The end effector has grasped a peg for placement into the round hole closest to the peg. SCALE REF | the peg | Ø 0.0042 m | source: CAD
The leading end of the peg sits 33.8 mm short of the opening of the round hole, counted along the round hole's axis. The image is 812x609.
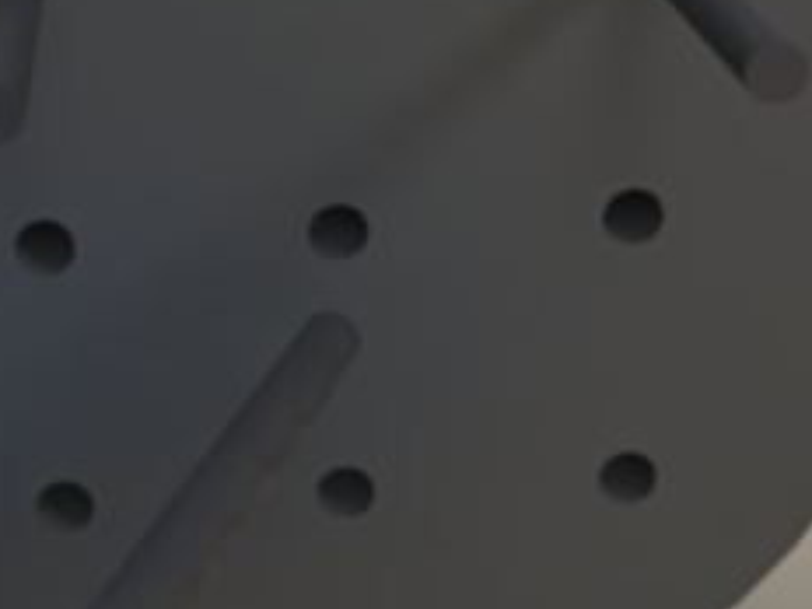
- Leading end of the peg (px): [330, 339]
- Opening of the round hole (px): [338, 232]
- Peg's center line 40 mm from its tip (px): [162, 576]
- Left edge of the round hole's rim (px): [308, 239]
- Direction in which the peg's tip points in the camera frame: [0.31, -0.20, 0.93]
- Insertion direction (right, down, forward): [0.00, -0.32, 0.95]
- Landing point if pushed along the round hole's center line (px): [294, 170]

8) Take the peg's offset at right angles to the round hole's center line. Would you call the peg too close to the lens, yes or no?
Yes

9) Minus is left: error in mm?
-2 mm

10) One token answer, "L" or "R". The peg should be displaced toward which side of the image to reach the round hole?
R

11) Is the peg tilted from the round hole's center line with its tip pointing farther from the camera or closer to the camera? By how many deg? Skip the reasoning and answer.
Farther, 11 degrees

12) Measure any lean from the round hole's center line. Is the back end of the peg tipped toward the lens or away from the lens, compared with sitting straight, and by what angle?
Toward the lens, 11°

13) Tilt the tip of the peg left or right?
Left
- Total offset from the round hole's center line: 7 mm
